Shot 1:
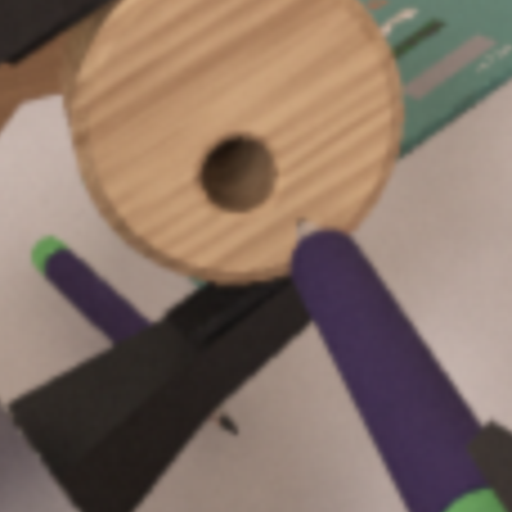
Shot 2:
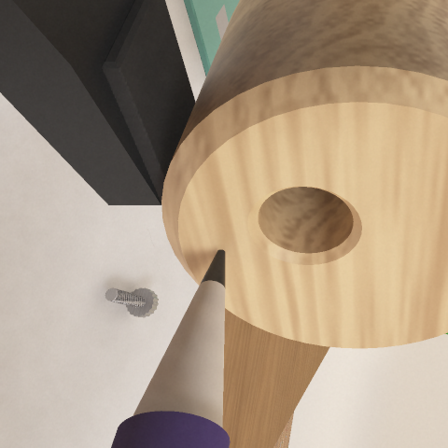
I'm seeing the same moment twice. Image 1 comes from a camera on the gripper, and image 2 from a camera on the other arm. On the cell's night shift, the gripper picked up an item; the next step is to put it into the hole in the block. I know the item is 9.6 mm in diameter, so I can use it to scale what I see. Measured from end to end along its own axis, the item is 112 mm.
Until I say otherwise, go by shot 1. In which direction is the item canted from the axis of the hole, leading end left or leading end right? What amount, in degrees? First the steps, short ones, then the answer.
Leading end at [300, 221]
50 mm back along its center line: [368, 335]
If it were straight, that would be at [383, 332]
The difference has a component of 15.6 px left
At about 8.88 px/mm, that's 15.6 / 8.88 = 1.8 mm
Its tail end leans asin(1.8 / 50) = 2° that way, so its leading end points right
=> 2° right

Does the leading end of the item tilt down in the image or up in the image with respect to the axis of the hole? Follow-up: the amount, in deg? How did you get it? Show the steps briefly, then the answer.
Leading end at [300, 221]
50 mm back along its center line: [368, 335]
If it were straight, that would be at [383, 332]
The difference has a component of 2.8 px down in the image
At about 8.64 px/mm, that's 2.8 / 8.64 = 0.3 mm
Its tail end leans asin(0.3 / 50) = 0° that way
=> 0°

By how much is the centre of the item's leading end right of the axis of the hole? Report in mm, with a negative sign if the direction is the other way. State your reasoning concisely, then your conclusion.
Leading end at [300, 221], hole at [240, 176]
Gap along the axis ≈ 0.2 mm
Pushed straight in, it lands at [300, 220]
Its miss has a component of 61.8 px right
Scale that way ≈ 7.02 px/mm
Offset = 61.8 / 7.02 = 8.8 mm
=> 8.8

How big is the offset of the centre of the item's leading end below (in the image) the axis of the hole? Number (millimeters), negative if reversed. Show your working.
Leading end at [300, 221], hole at [240, 176]
Gap along the axis ≈ 0.2 mm
Pushed straight in, it lands at [300, 220]
Its miss has a component of 44.5 px down in the image
Scale that way ≈ 6.93 px/mm
Offset = 44.5 / 6.93 = 6.4 mm
=> 6.4
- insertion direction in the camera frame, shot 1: [-0.04, -0.21, 0.98]
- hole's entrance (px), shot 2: [305, 228]
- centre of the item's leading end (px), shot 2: [221, 252]
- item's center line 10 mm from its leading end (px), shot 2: [203, 323]
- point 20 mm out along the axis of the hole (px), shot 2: [286, 396]
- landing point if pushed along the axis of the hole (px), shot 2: [221, 251]

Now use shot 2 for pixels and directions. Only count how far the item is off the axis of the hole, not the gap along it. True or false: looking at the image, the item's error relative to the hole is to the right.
False

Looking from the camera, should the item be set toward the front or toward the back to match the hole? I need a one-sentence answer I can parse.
It should be set toward the front.

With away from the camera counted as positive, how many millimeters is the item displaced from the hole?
6.2 mm
